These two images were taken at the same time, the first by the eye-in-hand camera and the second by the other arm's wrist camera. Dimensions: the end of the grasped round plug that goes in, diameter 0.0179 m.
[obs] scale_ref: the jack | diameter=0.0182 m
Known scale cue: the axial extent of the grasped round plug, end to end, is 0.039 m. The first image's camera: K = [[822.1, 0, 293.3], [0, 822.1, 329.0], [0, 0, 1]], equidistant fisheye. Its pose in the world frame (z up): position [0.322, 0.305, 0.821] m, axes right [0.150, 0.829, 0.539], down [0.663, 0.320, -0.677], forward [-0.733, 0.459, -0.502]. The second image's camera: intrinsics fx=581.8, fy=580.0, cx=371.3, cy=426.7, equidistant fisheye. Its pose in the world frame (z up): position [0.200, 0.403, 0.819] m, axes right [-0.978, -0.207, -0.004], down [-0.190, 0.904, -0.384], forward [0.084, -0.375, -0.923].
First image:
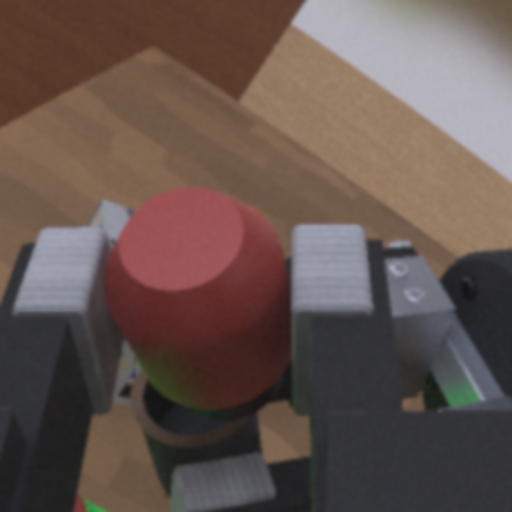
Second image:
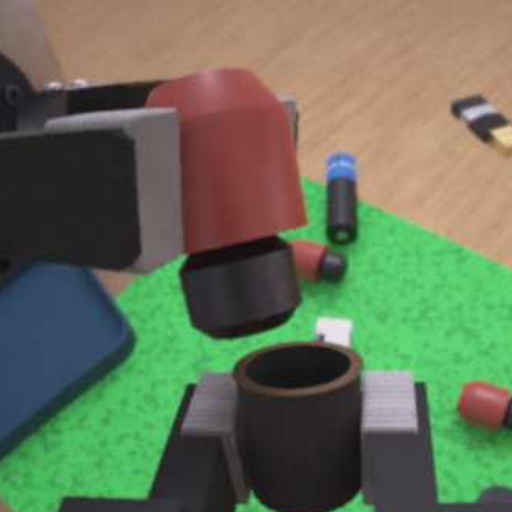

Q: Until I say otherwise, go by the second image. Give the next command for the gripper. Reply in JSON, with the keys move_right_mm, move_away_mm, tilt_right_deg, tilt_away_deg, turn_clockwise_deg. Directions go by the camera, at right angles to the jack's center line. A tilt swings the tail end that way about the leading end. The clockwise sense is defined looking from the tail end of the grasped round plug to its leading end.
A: {"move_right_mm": 7.2, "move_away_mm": 4.9, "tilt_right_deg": 7, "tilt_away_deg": -8, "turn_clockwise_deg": 0}
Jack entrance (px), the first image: [193, 392]
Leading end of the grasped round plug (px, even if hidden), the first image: [231, 377]
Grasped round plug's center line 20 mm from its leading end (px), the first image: [208, 314]
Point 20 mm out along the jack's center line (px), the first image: [177, 317]
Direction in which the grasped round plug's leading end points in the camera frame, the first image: [0.10, 0.49, 0.87]
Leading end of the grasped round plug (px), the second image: [250, 327]
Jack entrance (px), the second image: [297, 365]
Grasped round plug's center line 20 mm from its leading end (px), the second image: [223, 202]
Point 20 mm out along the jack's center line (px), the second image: [290, 251]
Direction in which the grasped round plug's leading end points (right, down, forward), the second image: [0.16, 0.90, 0.40]
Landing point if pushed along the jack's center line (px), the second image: [256, 381]
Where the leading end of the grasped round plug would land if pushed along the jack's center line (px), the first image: [236, 409]
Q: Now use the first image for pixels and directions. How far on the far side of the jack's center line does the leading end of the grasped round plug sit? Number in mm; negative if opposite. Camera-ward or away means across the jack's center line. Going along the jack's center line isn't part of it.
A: -5
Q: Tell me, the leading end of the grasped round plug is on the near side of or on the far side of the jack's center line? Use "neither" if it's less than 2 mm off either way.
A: Near side
